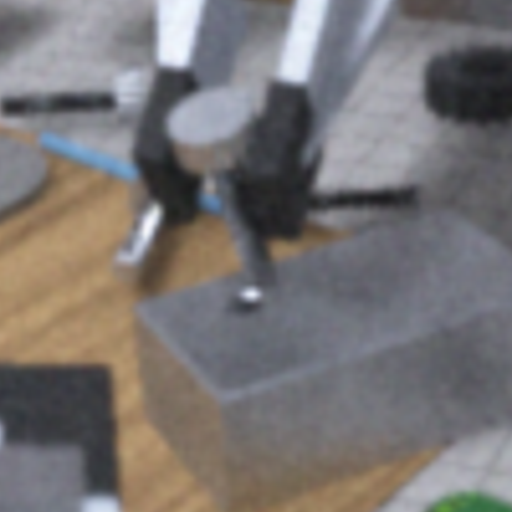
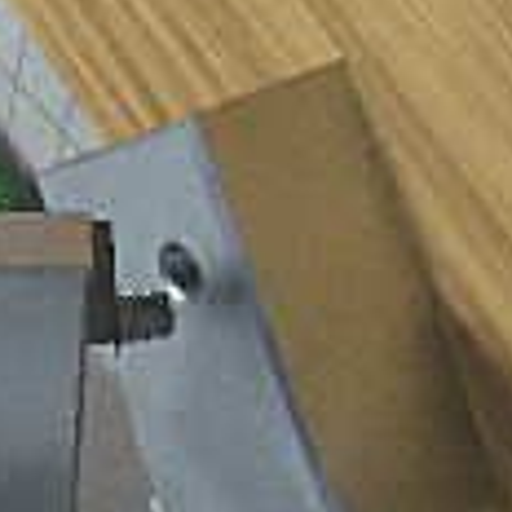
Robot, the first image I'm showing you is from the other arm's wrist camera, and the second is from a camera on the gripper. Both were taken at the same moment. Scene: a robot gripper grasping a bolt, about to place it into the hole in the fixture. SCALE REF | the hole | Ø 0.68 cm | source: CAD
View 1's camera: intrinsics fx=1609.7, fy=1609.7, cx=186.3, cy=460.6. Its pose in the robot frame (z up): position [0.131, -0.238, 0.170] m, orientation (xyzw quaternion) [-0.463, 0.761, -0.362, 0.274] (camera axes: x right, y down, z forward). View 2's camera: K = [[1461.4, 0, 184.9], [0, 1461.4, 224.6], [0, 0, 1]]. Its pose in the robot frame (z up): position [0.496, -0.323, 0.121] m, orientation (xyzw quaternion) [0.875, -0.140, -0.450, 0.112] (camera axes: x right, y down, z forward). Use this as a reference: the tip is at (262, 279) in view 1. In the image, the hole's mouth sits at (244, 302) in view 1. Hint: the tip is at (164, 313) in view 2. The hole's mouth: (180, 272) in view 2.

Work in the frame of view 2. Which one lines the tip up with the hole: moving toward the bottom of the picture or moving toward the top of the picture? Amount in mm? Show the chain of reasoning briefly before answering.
Tip at (164, 313), hole at (180, 272)
Gap along the axis ≈ 3.8 mm
Pushed straight in, it lands at (189, 302)
Its miss has a component of 30.2 px toward the bottom of the picture
Scale that way ≈ 8.54 px/mm
Offset = 30.2 / 8.54 = 3.5 mm
Answer: 3.5 mm up
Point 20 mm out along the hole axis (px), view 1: (237, 200)
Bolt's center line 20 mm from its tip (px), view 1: (234, 192)
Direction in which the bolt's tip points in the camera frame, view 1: [0.27, 0.64, 0.72]
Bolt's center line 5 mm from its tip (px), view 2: (126, 318)
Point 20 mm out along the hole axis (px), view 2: (41, 335)
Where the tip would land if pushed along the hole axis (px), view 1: (263, 298)
